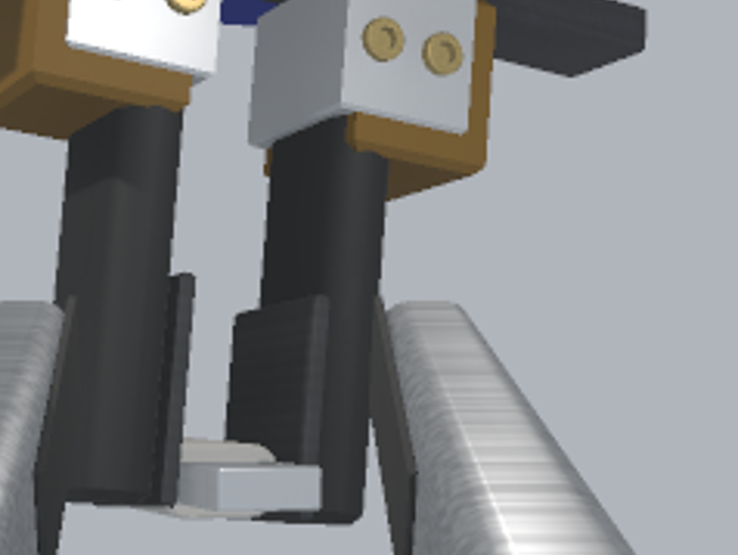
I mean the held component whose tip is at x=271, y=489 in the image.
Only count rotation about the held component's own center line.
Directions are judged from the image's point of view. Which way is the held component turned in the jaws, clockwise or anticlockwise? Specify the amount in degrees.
Anticlockwise, 6°

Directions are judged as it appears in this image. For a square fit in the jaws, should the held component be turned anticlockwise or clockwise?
Clockwise
